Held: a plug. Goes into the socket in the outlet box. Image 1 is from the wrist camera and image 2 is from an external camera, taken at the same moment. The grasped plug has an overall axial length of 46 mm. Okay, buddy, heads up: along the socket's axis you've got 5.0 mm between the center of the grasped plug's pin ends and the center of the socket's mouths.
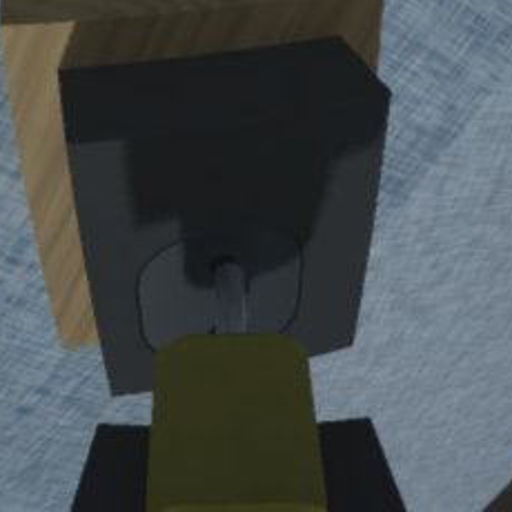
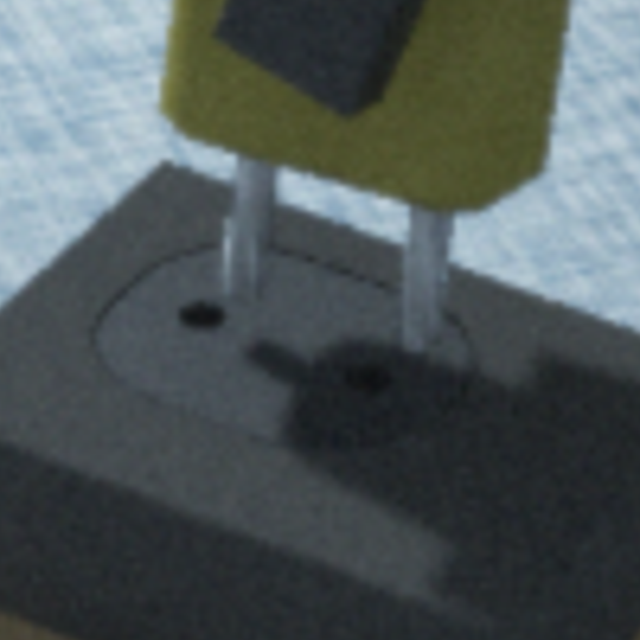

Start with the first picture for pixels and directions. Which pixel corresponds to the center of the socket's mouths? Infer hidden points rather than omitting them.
(222, 299)
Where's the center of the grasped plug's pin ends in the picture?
(230, 303)
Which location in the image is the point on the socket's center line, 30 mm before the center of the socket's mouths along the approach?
(277, 434)
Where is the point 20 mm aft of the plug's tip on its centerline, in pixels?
(233, 402)
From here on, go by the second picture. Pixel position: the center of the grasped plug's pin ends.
(327, 321)
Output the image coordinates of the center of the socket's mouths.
(285, 347)
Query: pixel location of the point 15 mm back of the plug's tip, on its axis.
(346, 179)
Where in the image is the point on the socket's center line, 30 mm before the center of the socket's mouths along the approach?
(300, 95)
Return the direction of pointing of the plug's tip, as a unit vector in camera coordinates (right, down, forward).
[-0.18, 0.93, 0.33]
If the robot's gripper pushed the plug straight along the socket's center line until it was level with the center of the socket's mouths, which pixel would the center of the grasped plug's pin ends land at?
(324, 362)
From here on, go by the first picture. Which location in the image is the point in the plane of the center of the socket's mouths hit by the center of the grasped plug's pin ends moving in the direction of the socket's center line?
(222, 283)
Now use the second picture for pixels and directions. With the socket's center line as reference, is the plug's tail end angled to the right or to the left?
Right
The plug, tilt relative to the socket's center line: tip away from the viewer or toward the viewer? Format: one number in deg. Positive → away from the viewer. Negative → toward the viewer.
-14
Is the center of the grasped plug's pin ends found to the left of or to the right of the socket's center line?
Right
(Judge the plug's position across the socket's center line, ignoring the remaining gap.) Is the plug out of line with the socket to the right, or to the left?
right
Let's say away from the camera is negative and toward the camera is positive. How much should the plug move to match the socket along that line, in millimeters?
-2.2 mm
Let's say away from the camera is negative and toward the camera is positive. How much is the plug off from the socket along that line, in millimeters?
+2.2 mm
